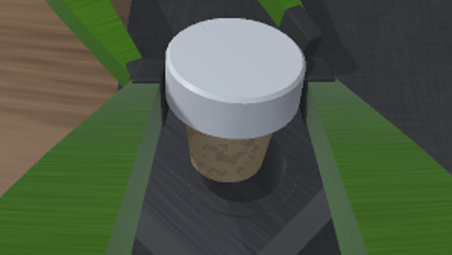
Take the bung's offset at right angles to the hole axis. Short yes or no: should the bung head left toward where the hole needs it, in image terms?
No

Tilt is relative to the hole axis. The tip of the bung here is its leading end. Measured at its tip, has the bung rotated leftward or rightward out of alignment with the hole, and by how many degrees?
Leftward, 5°

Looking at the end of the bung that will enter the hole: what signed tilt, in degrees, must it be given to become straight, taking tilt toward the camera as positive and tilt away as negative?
-14°
